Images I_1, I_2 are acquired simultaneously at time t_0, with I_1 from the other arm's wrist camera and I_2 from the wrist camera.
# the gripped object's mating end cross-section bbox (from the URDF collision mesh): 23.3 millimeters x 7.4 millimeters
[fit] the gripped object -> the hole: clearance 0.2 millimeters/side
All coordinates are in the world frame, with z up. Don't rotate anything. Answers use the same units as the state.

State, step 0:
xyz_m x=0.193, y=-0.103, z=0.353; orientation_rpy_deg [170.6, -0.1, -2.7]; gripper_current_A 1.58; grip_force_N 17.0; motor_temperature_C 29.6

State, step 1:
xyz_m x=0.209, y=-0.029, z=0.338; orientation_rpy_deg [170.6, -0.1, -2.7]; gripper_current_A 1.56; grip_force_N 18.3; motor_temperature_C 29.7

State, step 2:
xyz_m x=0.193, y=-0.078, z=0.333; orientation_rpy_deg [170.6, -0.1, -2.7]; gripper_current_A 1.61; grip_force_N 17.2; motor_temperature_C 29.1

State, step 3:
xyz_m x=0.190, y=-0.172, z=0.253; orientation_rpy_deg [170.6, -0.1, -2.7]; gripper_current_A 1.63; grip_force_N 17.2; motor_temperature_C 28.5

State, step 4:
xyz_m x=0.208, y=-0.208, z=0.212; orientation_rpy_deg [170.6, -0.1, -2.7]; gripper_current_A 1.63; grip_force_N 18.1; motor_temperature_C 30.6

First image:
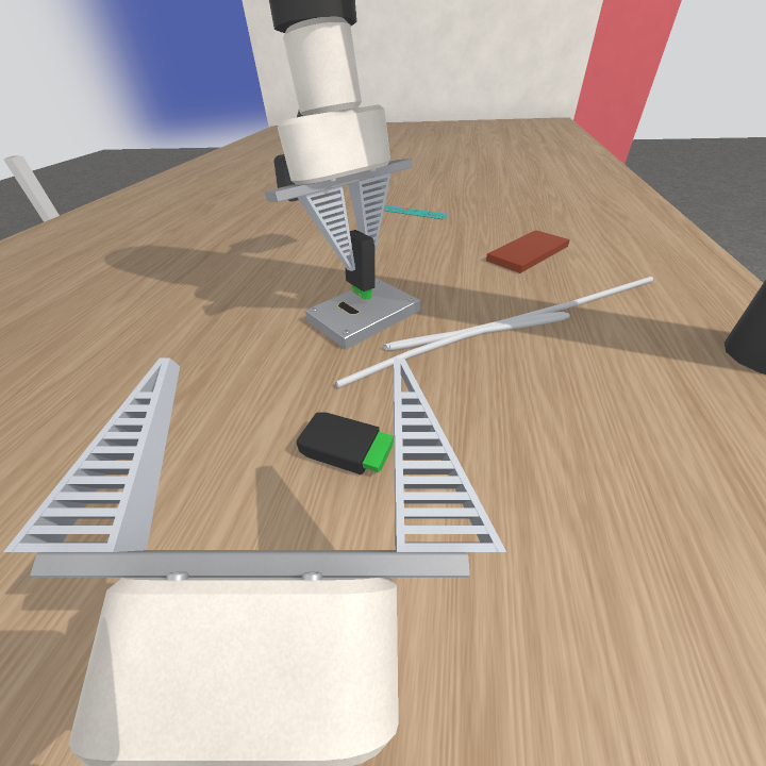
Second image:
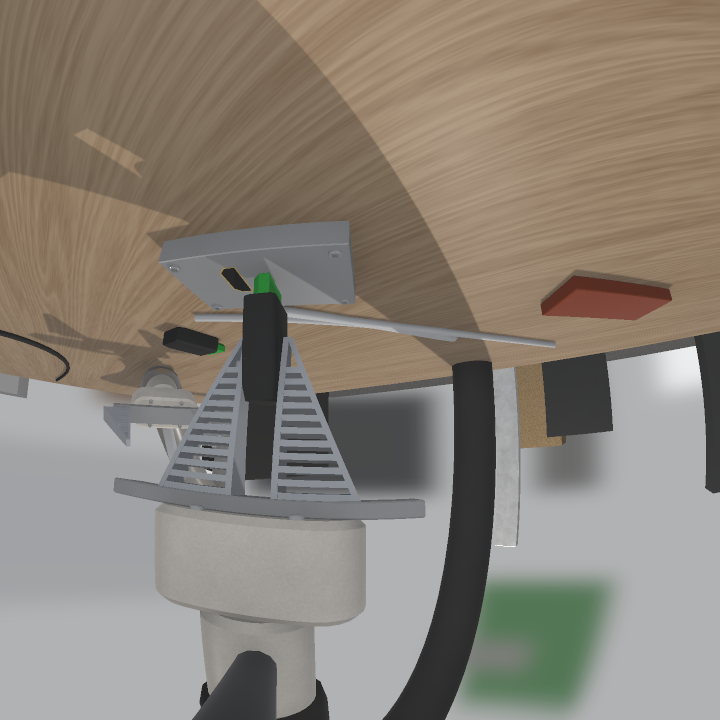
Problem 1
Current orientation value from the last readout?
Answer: [170.6, -0.1, -2.7]
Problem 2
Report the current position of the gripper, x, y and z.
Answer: x=0.208, y=-0.208, z=0.212
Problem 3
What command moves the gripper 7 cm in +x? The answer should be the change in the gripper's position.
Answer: x=0.070, y=0.000, z=0.000
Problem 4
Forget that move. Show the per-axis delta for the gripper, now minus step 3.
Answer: x=0.018, y=-0.036, z=-0.041
